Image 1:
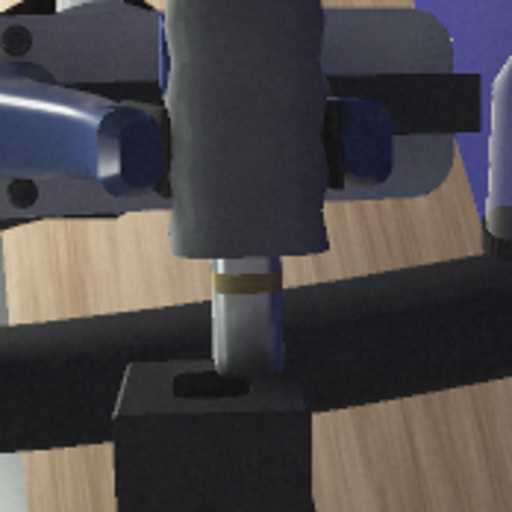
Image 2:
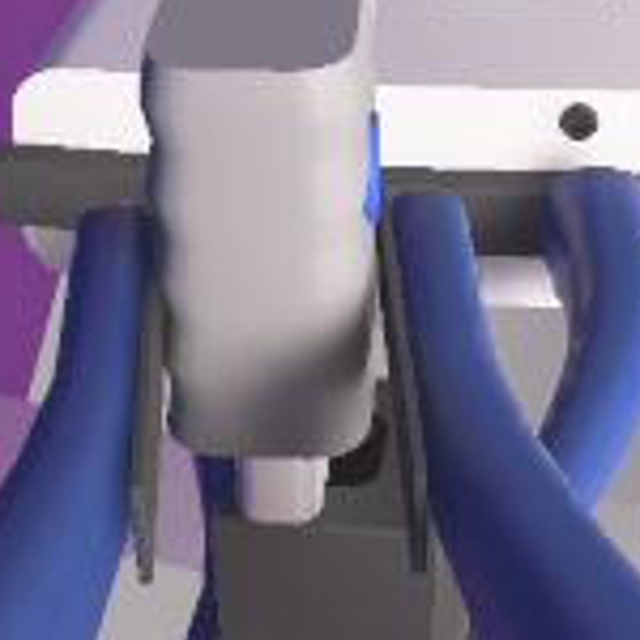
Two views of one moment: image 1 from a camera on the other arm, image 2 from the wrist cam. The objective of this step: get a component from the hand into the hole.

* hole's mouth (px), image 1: [211, 384]
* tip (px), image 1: [248, 366]
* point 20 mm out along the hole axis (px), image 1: [204, 144]
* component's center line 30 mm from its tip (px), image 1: [239, 20]
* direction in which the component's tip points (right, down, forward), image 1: [0.03, 0.99, 0.13]
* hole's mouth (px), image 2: [339, 446]
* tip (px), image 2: [283, 486]
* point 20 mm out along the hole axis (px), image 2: [333, 223]
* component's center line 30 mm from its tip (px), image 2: [265, 129]
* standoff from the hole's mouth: 0.2 mm
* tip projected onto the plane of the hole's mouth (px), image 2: [283, 488]
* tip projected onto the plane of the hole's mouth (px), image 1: [248, 368]

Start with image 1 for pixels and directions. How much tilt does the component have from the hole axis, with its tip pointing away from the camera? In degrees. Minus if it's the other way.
0

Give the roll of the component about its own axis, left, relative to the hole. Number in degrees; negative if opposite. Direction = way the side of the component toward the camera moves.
-4

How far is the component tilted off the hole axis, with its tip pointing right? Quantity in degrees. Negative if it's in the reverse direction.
0

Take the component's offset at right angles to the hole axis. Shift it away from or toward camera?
Toward
